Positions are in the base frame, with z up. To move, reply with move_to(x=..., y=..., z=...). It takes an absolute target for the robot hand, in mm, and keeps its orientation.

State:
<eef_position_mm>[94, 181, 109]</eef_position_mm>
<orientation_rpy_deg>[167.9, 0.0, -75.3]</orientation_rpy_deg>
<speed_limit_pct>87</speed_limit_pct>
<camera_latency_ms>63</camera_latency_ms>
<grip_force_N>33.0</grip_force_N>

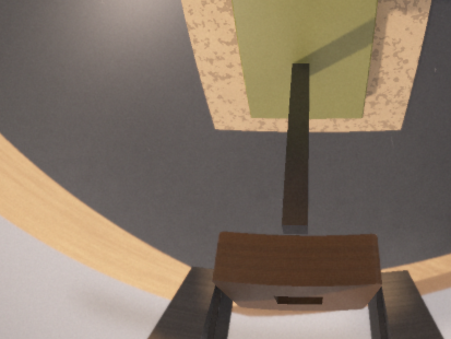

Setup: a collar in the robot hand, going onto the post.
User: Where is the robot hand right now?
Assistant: [94, 181, 109]
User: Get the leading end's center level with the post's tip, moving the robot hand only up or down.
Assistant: move_to(x=94, y=181, z=101)
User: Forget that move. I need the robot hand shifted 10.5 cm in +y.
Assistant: move_to(x=94, y=286, z=109)
